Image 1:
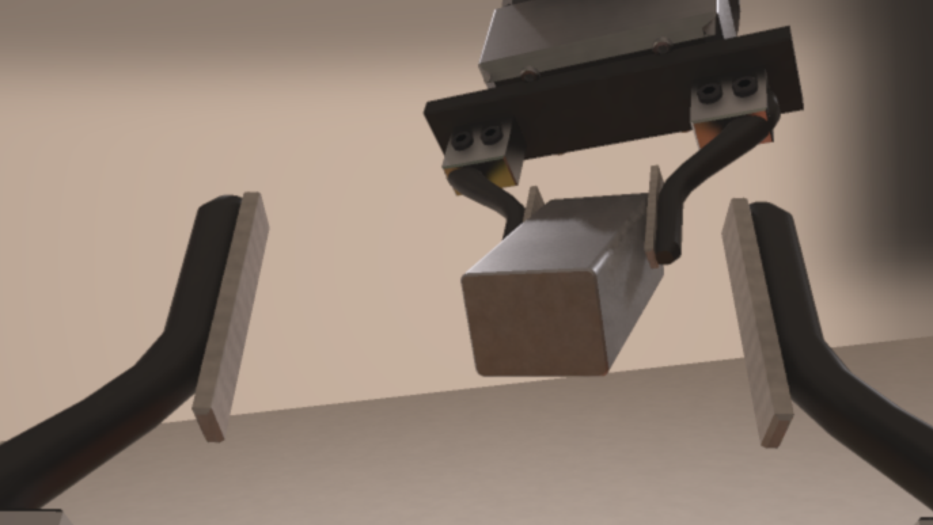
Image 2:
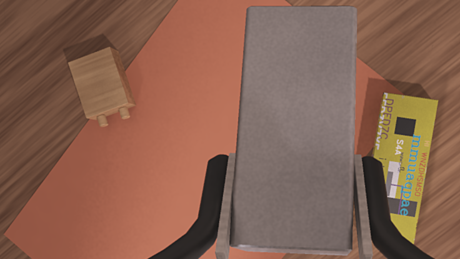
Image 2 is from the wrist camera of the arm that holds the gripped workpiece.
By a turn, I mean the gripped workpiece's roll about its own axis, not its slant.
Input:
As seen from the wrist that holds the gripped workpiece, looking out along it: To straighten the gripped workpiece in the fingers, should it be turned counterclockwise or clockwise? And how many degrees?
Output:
5 deg clockwise

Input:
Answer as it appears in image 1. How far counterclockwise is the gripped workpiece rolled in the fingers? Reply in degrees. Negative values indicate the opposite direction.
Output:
-5

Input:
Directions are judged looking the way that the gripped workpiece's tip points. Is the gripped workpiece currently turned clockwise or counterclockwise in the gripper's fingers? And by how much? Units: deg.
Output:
5 deg counterclockwise

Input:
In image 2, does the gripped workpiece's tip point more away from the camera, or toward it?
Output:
Away
